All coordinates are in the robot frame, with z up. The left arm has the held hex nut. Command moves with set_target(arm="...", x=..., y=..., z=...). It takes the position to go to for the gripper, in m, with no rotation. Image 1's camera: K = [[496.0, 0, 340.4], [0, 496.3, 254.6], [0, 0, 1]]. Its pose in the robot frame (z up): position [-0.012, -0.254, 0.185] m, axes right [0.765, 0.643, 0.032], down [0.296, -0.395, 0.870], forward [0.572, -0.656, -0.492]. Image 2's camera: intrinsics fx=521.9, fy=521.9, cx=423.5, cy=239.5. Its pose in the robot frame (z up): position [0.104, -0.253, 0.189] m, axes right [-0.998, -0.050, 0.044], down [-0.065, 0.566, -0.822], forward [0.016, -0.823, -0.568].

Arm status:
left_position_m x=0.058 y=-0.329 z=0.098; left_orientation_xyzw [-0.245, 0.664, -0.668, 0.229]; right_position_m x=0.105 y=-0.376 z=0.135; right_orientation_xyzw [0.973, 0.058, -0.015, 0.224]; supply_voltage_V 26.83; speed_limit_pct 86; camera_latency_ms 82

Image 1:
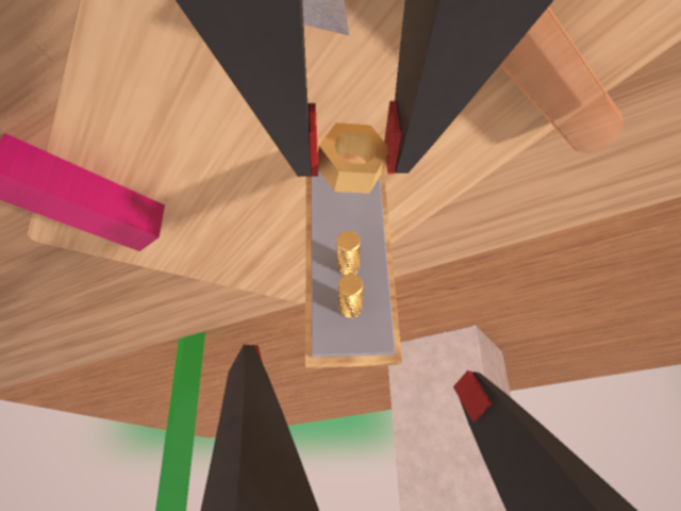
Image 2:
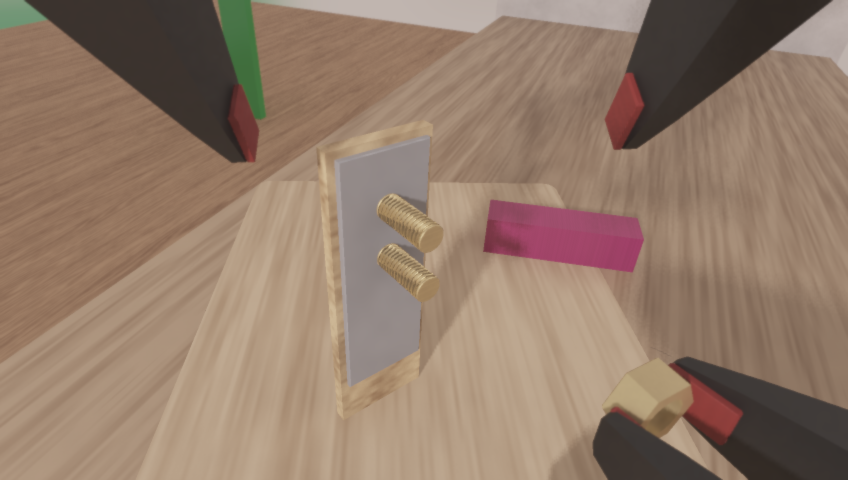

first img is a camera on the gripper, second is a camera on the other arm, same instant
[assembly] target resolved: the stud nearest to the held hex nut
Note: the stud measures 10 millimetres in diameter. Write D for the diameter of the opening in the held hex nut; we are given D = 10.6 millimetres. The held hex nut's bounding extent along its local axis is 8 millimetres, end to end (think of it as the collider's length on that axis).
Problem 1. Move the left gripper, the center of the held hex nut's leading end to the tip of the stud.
set_target(arm="left", x=0.104, y=-0.381, z=0.098)
